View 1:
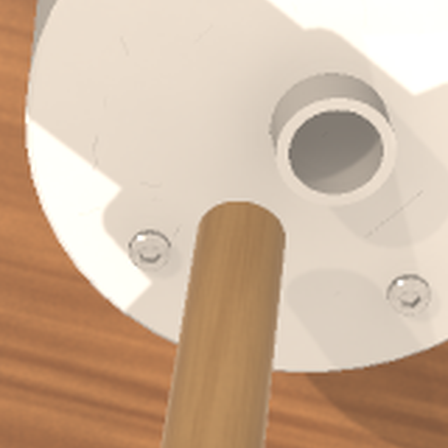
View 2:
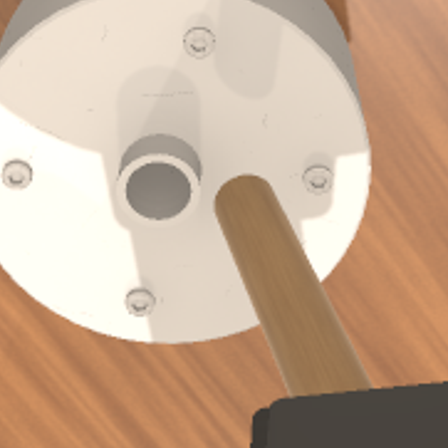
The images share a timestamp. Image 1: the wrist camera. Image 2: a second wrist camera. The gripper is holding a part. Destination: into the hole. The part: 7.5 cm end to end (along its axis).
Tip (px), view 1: (241, 236)
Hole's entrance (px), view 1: (335, 152)
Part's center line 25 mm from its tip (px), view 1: (217, 411)
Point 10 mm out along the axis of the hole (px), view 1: (347, 199)
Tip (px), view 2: (244, 202)
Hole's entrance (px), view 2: (158, 191)
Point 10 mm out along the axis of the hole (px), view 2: (154, 228)
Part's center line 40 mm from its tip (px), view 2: (321, 371)
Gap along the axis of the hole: 3.0 mm
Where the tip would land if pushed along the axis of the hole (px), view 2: (244, 192)
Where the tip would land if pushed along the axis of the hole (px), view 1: (239, 222)

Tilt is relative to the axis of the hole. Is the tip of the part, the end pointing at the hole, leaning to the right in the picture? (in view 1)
Yes

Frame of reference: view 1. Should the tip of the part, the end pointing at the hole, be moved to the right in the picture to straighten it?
No

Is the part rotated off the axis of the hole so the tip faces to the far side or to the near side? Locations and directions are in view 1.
Near side

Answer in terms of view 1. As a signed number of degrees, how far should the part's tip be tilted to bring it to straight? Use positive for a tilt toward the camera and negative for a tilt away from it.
-7°

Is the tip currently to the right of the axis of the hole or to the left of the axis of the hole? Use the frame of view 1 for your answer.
Left

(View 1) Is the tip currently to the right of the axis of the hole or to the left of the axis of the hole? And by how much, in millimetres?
Left, 10.6 mm

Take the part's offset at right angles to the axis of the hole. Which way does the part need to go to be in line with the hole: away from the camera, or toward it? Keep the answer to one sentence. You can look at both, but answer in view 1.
It needs to go toward the camera.

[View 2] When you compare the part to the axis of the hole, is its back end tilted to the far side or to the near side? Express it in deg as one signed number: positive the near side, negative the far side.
+2

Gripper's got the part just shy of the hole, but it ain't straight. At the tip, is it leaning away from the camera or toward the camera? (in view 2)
Away
